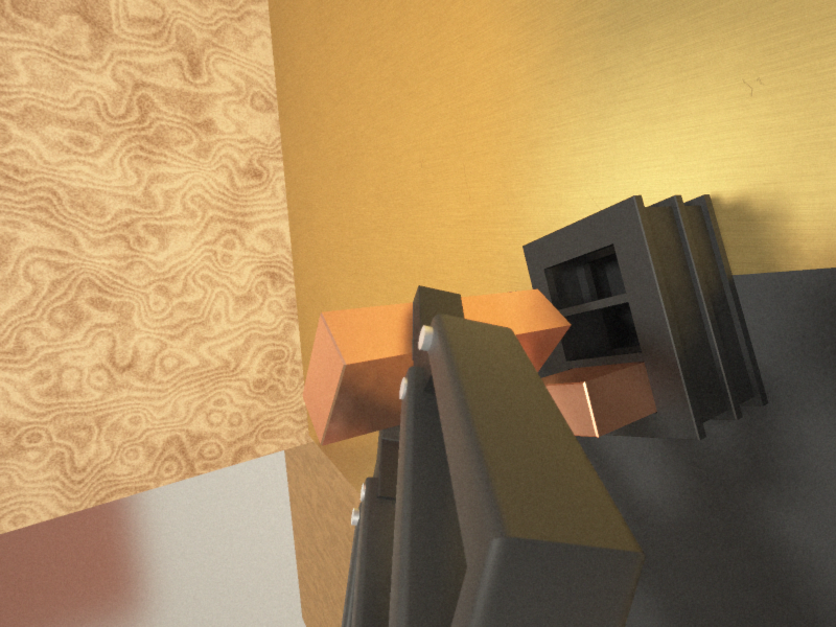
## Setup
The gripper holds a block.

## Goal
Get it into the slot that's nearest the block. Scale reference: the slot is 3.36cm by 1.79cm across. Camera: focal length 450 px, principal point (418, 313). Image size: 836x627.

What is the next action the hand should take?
Roll the block 36 degrees clockwise, as seen from its back end. Move the block 2.7 mm down in the image. Then push it straight in.
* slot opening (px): (594, 333)
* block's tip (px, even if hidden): (531, 341)
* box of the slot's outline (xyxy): [555, 301, 641, 361]
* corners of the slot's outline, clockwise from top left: (555, 318), (628, 301), (641, 352), (566, 361)
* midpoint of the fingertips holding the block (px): (418, 346)
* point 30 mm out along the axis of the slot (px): (538, 348)
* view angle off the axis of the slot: 39 degrees
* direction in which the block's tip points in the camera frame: [0.85, -0.10, 0.52]
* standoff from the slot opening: 31.9 mm
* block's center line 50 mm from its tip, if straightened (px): (405, 371)
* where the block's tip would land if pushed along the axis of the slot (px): (592, 327)
